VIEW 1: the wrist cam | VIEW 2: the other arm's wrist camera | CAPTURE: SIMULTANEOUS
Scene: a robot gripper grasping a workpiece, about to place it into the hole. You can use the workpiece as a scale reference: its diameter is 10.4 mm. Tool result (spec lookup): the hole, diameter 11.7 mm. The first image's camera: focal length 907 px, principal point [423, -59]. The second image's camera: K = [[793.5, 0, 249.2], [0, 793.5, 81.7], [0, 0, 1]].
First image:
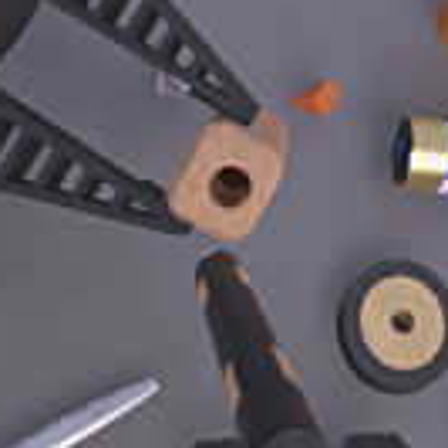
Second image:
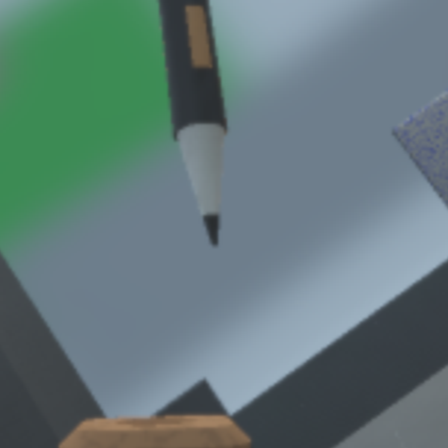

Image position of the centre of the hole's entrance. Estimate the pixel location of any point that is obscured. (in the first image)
[229, 187]
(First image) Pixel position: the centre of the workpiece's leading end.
[209, 250]
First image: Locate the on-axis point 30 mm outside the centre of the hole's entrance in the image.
[218, 211]
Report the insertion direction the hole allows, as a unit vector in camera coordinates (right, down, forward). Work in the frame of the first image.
[-0.12, 0.07, 0.99]
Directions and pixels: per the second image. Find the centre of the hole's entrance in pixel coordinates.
[157, 421]
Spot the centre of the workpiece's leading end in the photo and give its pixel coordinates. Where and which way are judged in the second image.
[214, 245]
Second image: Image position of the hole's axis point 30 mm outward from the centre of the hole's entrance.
[160, 232]
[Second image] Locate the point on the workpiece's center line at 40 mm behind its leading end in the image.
[190, 49]
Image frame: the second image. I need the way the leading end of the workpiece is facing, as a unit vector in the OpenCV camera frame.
[0.14, 0.88, -0.45]
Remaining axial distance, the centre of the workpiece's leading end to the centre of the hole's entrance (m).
0.0280 m
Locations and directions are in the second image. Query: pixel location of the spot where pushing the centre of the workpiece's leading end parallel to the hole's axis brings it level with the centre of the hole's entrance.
[215, 417]
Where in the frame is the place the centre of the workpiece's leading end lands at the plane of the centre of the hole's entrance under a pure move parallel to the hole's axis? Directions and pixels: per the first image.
[220, 223]
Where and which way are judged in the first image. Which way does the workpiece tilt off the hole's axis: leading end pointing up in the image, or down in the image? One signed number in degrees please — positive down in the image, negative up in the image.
+1
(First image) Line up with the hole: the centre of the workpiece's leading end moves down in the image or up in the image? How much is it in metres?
up, 0.0097 m
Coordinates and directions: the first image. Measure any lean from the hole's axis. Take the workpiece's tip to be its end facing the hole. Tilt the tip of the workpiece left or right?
Right
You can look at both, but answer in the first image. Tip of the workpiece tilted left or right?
Left
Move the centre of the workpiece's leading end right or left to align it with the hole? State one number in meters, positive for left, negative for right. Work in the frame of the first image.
-0.0023
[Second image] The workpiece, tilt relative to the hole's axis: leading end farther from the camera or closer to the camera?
closer
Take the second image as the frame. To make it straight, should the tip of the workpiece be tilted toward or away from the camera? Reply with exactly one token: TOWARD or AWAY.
AWAY
